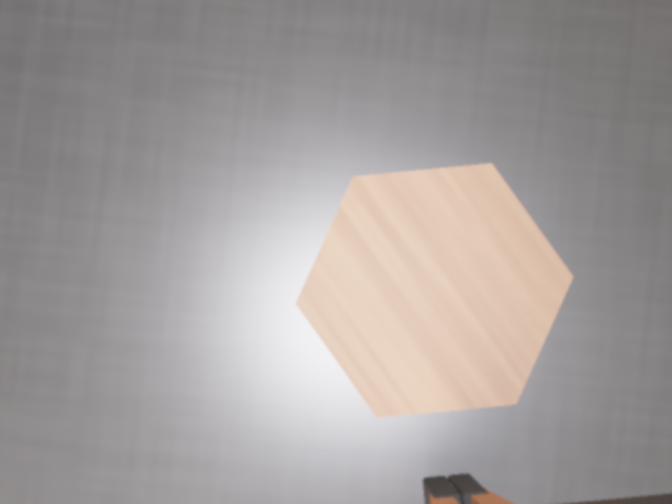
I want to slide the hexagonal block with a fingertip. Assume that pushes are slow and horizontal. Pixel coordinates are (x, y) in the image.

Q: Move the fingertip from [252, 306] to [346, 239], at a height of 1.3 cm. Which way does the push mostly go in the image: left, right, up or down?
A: right

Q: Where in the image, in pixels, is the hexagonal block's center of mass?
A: [431, 291]

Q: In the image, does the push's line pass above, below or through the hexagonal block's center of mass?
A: Above it

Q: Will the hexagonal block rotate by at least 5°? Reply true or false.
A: true
